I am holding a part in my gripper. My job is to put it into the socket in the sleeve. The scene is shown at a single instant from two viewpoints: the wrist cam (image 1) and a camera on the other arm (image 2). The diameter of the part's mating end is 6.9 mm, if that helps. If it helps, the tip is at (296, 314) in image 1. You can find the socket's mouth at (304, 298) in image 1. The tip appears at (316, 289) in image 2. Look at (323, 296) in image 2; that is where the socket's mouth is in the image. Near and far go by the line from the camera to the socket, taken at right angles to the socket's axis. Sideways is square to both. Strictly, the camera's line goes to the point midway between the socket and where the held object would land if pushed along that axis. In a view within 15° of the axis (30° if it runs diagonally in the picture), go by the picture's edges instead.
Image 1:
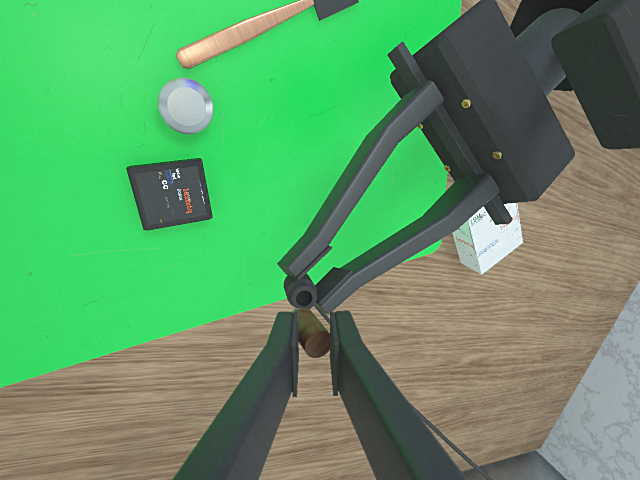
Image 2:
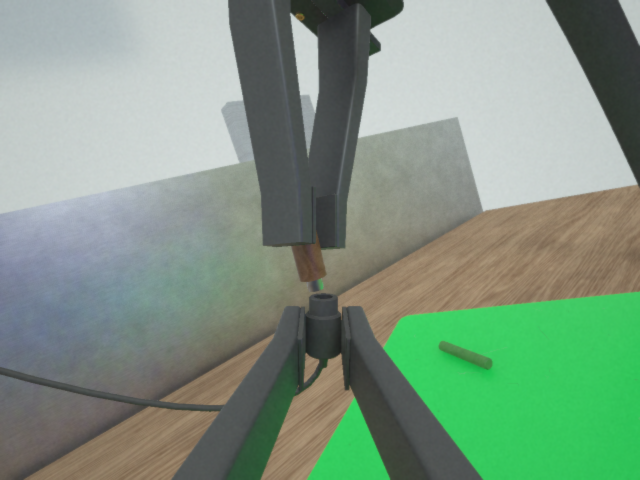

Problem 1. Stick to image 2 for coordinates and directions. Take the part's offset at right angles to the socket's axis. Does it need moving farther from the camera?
No.
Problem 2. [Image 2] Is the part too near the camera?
No
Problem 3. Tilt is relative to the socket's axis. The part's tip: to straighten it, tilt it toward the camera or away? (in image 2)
Toward, by 5°.
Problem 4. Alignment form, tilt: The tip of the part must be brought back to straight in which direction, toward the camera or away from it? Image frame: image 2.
The tip must be brought back 5° toward the camera.
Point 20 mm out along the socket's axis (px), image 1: (311, 314)
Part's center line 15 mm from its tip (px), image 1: (309, 330)
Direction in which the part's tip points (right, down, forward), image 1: [-0.40, -0.27, 0.88]
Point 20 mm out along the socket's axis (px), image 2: (323, 248)
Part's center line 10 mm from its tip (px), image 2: (310, 267)
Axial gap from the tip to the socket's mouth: 1 mm
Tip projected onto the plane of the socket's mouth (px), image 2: (316, 292)
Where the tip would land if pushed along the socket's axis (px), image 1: (296, 313)
